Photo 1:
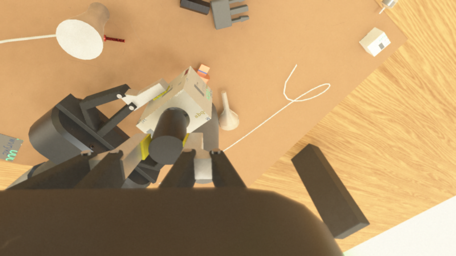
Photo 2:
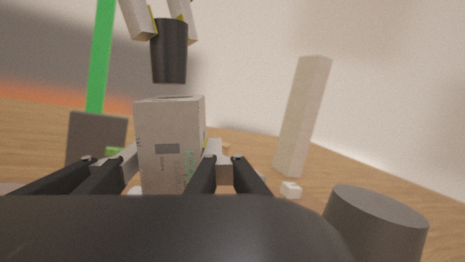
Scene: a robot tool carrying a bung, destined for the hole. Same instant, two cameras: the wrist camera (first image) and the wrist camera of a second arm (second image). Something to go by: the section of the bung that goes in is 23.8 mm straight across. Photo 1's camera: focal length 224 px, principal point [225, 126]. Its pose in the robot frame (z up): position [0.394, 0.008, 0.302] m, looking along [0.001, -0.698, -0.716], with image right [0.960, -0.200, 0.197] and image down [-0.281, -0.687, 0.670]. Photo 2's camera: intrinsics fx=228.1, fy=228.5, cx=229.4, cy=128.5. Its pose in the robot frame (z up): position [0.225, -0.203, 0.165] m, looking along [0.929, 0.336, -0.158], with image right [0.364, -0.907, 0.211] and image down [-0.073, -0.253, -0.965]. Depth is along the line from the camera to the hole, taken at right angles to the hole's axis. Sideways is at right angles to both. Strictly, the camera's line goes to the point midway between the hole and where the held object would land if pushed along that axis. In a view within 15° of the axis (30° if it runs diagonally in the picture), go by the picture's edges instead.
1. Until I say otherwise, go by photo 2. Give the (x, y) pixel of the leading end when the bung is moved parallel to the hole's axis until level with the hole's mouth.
[170, 97]
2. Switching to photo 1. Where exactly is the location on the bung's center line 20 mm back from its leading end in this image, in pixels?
[170, 135]
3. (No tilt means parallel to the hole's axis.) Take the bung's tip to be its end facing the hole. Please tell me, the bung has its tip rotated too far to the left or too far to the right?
Too far to the left.
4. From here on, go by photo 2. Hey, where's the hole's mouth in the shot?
[174, 97]
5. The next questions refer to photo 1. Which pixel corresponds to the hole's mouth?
[175, 119]
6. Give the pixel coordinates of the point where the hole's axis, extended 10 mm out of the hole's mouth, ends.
[173, 126]
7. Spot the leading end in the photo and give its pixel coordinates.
[172, 121]
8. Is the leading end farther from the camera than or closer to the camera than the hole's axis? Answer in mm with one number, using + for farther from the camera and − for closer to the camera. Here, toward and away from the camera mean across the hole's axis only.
-3.5
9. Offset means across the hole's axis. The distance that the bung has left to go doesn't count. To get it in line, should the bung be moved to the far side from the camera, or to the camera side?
To the far side from the camera, 3.5 mm.
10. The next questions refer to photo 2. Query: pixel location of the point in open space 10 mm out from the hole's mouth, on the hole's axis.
[173, 82]
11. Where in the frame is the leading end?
[169, 83]
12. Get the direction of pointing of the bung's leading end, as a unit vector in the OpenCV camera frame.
[-0.02, 0.99, 0.14]
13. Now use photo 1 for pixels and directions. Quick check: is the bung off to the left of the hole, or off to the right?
It's off to the left.
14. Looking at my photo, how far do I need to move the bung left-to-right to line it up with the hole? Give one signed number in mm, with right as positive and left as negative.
+1.7 mm
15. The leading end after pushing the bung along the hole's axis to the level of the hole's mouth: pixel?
[174, 115]
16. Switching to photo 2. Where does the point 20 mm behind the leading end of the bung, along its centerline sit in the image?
[169, 52]
